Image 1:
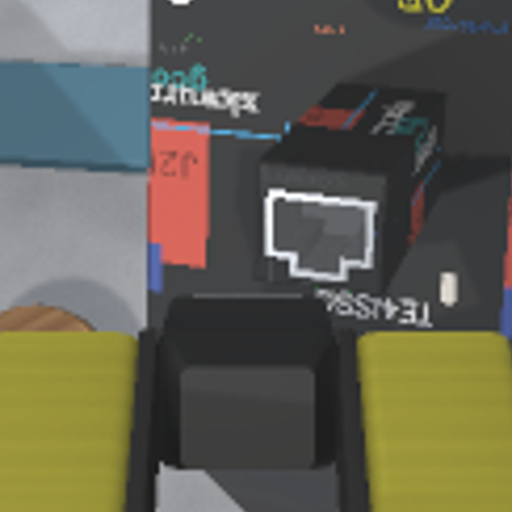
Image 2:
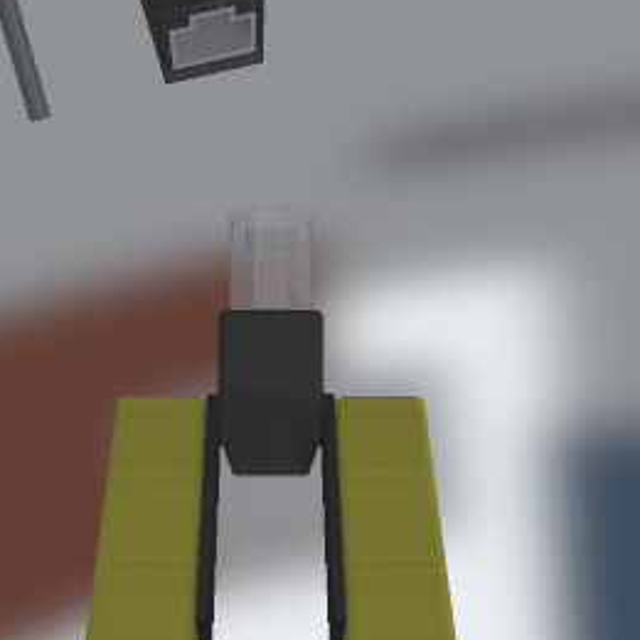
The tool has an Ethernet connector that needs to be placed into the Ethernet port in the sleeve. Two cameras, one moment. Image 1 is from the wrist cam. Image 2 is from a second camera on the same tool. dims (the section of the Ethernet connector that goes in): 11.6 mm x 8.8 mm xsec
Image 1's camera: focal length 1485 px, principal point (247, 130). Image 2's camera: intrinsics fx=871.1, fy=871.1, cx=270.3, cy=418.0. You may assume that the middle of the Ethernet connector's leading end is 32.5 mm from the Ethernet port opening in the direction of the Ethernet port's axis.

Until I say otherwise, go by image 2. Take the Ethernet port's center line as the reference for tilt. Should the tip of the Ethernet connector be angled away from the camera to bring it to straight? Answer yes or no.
yes

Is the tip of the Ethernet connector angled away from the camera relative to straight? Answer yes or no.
no

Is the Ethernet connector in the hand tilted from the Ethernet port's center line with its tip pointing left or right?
Right

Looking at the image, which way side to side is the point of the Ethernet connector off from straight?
Right
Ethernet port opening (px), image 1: (319, 229)
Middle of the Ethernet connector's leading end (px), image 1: (247, 323)
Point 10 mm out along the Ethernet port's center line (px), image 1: (300, 254)
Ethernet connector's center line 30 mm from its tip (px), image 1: (247, 393)
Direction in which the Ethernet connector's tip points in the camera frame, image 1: [0.00, -0.07, 1.00]
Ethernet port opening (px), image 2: (213, 41)
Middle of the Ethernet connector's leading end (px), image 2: (270, 218)
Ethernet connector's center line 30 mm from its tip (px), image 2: (270, 419)
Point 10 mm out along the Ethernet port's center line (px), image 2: (230, 93)
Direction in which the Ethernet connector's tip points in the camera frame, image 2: [0.00, -1.00, 0.09]
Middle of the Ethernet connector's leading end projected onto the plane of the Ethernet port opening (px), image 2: (213, 41)
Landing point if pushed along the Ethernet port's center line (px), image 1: (319, 229)
